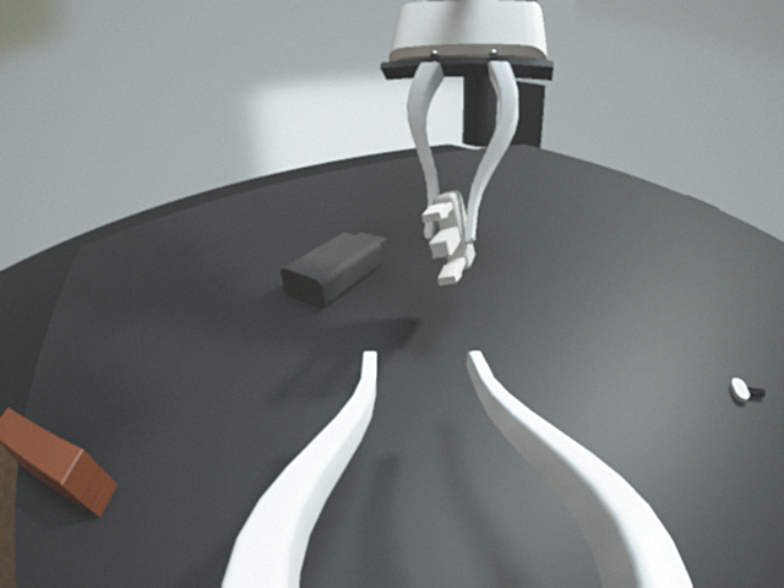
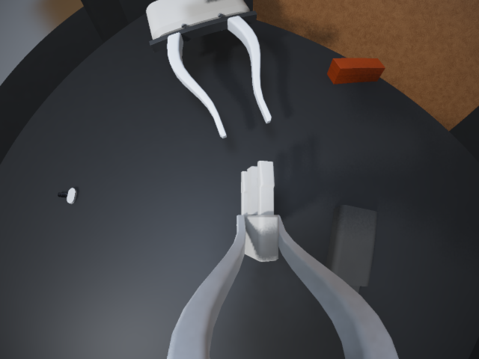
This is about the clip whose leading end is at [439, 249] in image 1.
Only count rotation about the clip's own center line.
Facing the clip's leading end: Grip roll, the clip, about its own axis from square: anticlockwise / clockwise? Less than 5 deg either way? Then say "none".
anticlockwise
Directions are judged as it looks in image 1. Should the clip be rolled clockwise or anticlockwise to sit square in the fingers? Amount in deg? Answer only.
15.4 deg clockwise
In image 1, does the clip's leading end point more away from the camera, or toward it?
toward
